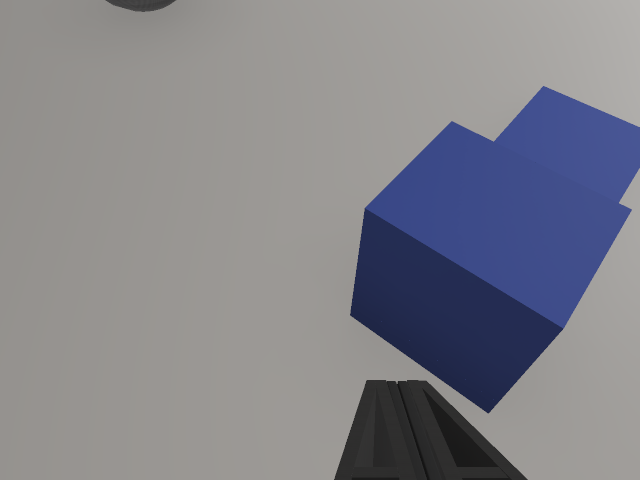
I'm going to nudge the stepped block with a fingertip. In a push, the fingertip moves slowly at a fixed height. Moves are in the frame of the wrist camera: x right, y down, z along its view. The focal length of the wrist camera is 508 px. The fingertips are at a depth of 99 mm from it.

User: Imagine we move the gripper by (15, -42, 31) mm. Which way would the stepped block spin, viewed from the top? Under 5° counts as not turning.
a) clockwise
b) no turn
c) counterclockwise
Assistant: a

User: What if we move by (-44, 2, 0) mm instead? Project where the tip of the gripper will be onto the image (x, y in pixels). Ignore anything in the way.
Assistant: (170, 430)

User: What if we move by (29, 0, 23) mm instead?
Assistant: (499, 387)

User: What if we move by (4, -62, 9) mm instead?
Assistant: (408, 117)

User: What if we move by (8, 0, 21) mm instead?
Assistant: (414, 389)

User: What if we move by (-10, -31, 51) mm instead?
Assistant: (334, 254)

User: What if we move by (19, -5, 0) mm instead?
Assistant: (491, 395)

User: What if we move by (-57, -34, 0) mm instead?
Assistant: (103, 246)
